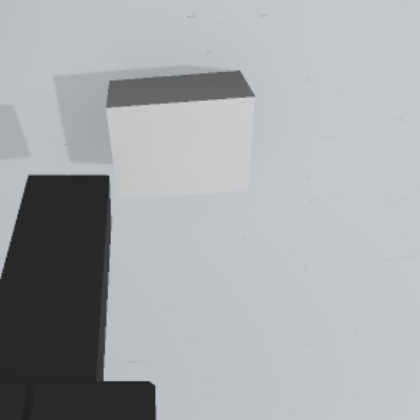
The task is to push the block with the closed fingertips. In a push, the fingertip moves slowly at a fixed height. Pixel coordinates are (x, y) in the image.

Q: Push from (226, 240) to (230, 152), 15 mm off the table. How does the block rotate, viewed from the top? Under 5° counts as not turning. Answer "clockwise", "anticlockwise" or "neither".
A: anticlockwise
